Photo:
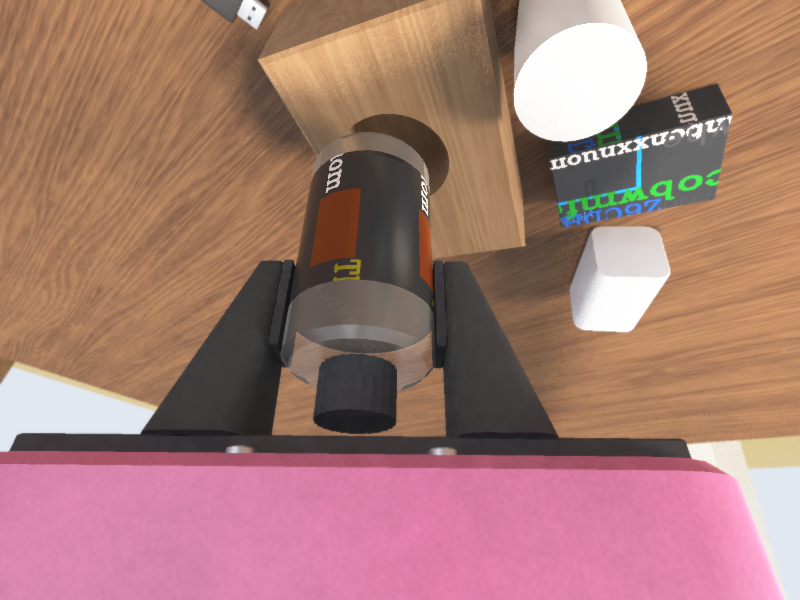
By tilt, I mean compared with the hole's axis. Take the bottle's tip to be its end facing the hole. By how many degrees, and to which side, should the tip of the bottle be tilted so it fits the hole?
6° to the right
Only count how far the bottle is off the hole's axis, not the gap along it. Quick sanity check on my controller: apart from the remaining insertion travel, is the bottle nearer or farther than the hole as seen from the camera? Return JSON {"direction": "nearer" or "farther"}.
{"direction": "nearer"}
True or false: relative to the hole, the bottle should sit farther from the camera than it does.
True
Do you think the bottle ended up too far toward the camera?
Yes
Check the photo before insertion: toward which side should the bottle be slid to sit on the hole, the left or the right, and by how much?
The right, 6.2 mm
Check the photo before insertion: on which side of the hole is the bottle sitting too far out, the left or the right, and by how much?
The left, 6.2 mm
